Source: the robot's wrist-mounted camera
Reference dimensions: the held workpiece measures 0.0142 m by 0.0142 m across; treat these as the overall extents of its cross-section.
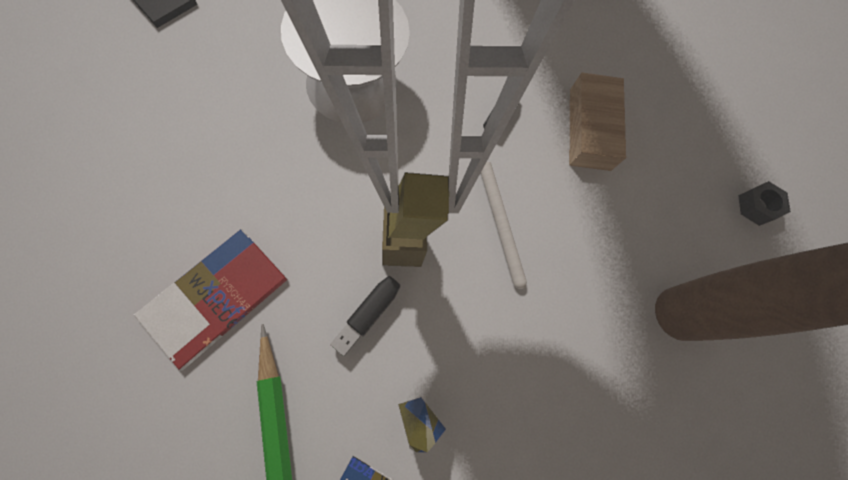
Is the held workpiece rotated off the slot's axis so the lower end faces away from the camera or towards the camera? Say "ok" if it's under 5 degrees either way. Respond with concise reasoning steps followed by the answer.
Lower end at [406, 221]
30 mm back along its center line: [418, 206]
If it were straight, that would be at [411, 193]
The difference has a component of 11.0 px towards the camera
At about 2.72 px/mm, that's 11.0 / 2.72 = 4.0 mm
Its tail end leans asin(4.0 / 30) = 8° that way, so its lower end points away from the camera
Answer: away

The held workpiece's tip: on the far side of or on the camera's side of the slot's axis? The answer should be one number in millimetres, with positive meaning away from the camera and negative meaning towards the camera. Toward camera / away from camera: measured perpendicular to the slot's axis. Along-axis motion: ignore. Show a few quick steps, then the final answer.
Lower end at [406, 221], slot at [405, 228]
Gap along the axis ≈ 12.0 mm
Pushed straight in, it lands at [405, 230]
Its miss has a component of 1.7 px towards the camera
Scale that way ≈ 2.19 px/mm
Offset = 1.7 / 2.19 = 0.8 mm
Answer: -0.8
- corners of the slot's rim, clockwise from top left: [387, 210], [424, 211], [423, 247], [385, 245]
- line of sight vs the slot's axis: 18 degrees
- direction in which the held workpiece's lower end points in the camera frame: [-0.15, 0.13, 0.98]
